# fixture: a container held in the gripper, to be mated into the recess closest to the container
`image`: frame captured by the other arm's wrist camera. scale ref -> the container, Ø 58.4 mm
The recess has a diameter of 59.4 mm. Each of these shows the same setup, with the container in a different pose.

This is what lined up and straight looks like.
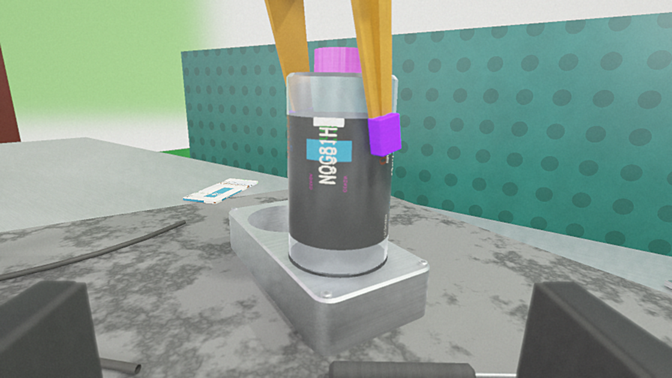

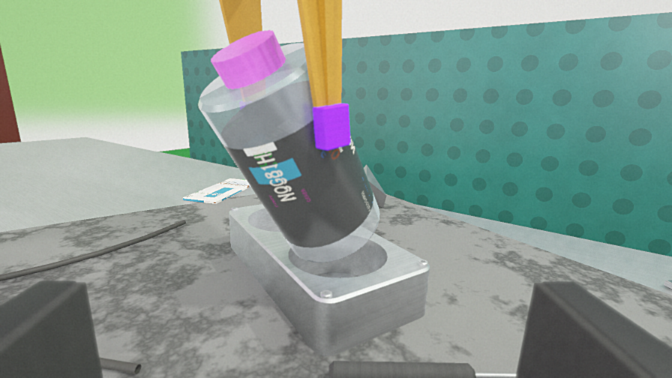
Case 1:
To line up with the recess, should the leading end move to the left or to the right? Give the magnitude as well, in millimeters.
right, 2 mm

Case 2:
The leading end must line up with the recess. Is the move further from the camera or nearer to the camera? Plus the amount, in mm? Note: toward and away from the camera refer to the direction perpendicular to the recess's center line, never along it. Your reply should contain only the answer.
nearer, 8 mm

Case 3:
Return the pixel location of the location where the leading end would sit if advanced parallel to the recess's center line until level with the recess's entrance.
(333, 247)

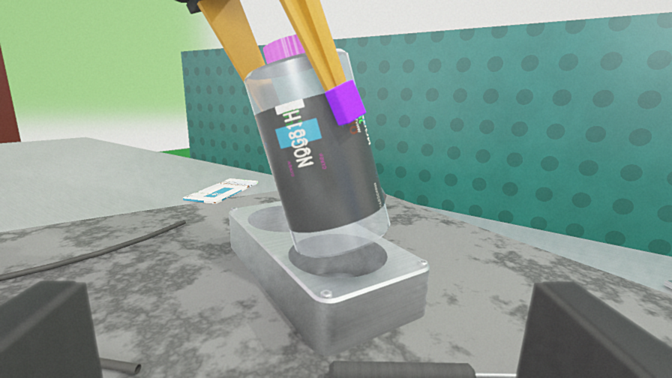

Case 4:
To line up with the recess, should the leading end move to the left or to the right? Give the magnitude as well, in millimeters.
left, 3 mm

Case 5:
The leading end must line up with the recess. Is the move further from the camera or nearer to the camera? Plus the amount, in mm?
nearer, 2 mm

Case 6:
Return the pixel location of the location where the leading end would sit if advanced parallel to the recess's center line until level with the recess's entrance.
(342, 251)

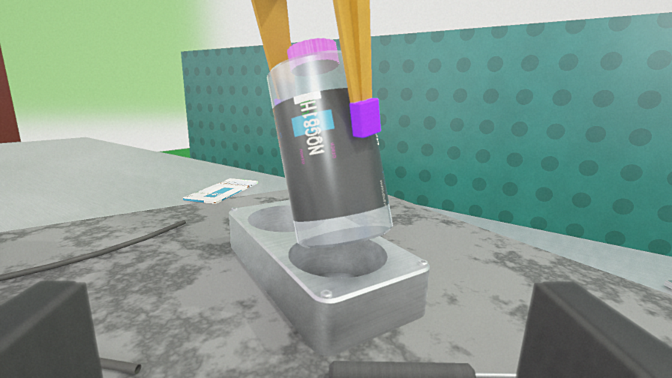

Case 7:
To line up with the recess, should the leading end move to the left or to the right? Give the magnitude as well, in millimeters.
left, 4 mm

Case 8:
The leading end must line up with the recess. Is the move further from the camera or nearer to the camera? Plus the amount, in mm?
nearer, 4 mm

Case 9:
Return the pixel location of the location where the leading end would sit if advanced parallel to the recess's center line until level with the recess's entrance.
(345, 250)

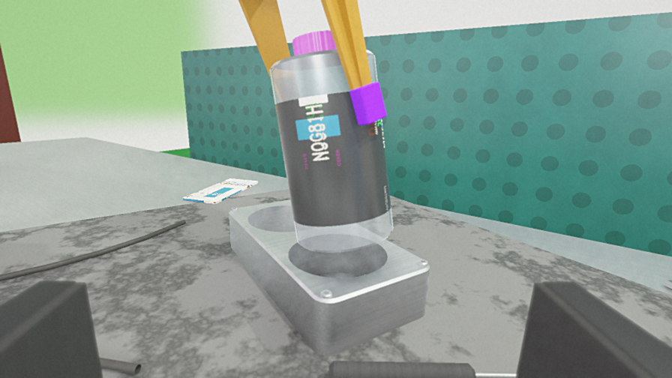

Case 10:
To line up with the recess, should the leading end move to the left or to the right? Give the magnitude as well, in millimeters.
left, 4 mm

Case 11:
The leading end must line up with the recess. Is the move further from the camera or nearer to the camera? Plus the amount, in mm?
nearer, 5 mm

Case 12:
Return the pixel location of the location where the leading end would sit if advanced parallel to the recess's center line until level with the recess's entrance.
(344, 249)

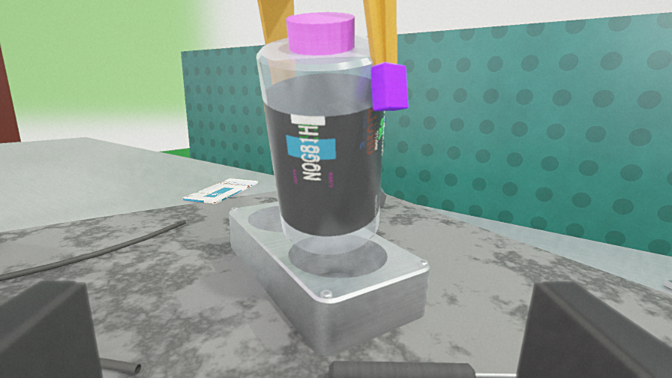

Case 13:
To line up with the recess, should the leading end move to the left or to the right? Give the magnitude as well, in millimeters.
right, 5 mm

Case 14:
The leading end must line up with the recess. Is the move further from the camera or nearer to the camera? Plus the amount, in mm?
nearer, 7 mm

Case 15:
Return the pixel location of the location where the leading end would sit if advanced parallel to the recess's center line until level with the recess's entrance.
(330, 247)
